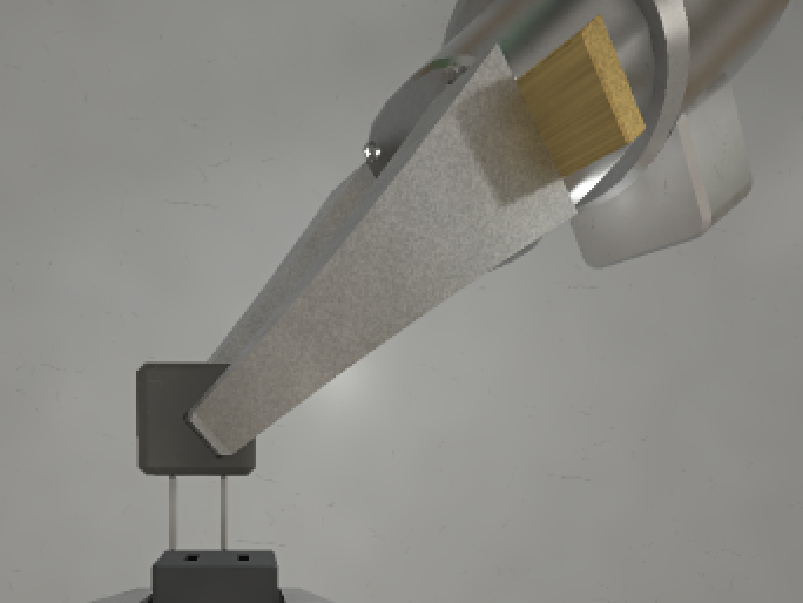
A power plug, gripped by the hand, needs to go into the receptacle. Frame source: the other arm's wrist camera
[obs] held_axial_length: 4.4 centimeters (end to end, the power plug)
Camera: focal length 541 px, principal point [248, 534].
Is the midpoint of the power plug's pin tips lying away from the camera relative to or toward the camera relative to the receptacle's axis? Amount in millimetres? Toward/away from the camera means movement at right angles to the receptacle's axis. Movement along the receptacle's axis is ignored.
Can't tell exactly from this view: somewhere between 3.0 mm toward and 10.0 mm away. A closer look or another angle would help.
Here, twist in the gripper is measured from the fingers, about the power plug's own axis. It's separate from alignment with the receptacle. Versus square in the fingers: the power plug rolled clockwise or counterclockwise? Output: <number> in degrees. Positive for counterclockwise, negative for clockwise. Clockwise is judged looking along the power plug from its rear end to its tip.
-18
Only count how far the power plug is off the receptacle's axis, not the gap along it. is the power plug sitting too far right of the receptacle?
no
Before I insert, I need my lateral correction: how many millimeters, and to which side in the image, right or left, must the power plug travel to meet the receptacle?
4.6 mm, right
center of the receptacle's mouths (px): [217, 557]
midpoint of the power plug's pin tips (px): [198, 548]
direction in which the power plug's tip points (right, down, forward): [0.00, 1.00, 0.10]
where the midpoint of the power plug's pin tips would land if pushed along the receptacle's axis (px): [198, 555]
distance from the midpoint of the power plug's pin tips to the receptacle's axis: 5.6 mm
